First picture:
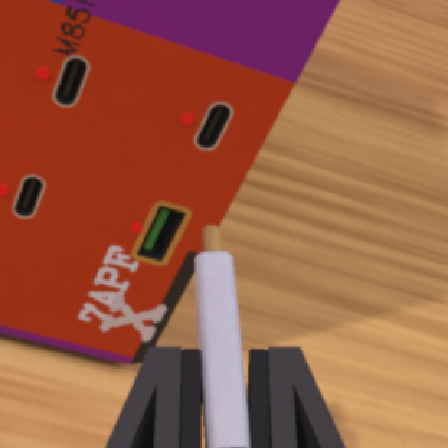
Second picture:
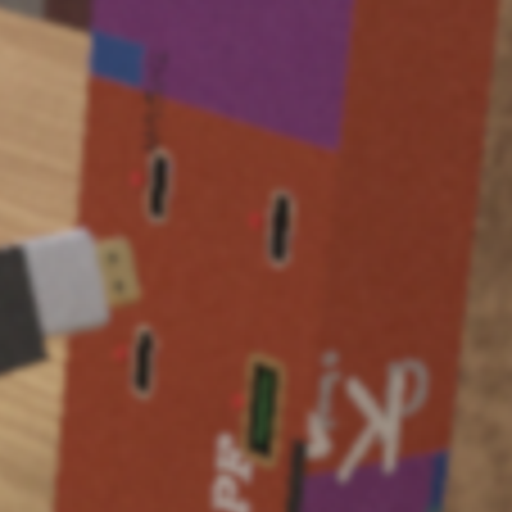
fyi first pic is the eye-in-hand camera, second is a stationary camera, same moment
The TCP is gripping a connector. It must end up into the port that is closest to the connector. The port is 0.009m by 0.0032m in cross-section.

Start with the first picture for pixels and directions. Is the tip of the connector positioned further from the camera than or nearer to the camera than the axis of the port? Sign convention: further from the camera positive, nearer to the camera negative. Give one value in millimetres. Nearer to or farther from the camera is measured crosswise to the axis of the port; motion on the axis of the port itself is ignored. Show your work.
The first picture: tip at (210, 244), port at (213, 126)
The second picture: tip at (129, 270), port at (280, 228)
Let g be the gap along the axis, d the offset away from the first picture's camera, and s the offset to the right in the first picture
s ≈ -0.9 mm
In the first picture it looks 16.8 mm out along the axis: 0.59 g + 0.8 d = 16.8
In the second picture it looks 19.0 mm out along the axis: 0.74 g - 0.04 d - 0.67 s = 19.0
Solving: g = 25.0 mm, d = 2.6 mm
Final answer: 2.6

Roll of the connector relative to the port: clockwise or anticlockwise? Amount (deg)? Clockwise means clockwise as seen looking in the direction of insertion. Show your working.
Across its tip, its midline runs from (202, 244) to (219, 244)
Matched to the port, that would run from (202, 242) to (218, 246)
So it's rolled about 22° anticlockwise
Final answer: Anticlockwise, 22°

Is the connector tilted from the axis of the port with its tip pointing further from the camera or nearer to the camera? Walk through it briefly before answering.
Tip at (210, 244)
30 mm back along its center line: (224, 413)
If it were straight, that would be at (214, 405)
The difference has a component of 8.1 px further from the camera
At about 5.03 px/mm, that's 8.1 / 5.03 = 1.6 mm
Its rear end leans asin(1.6 / 30) = 3° that way, so its tip points nearer to the camera
Final answer: Nearer

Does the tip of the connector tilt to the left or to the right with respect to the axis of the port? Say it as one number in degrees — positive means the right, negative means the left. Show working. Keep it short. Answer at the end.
Tip at (210, 244)
30 mm back along its center line: (224, 413)
If it were straight, that would be at (214, 405)
The difference has a component of 9.7 px to the right
At about 7.94 px/mm, that's 9.7 / 7.94 = 1.2 mm
Its rear end leans asin(1.2 / 30) = 2° that way, so its tip points to the left
Final answer: -2

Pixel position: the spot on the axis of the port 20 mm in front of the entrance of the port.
(216, 208)

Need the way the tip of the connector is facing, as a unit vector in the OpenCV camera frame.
[-0.06, -0.74, 0.67]

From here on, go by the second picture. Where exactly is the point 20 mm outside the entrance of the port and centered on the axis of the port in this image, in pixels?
(160, 245)

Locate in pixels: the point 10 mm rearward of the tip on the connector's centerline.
(69, 282)

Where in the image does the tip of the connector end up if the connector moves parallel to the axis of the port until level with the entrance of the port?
(279, 248)

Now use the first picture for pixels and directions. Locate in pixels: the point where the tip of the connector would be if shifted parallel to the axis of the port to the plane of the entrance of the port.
(208, 139)
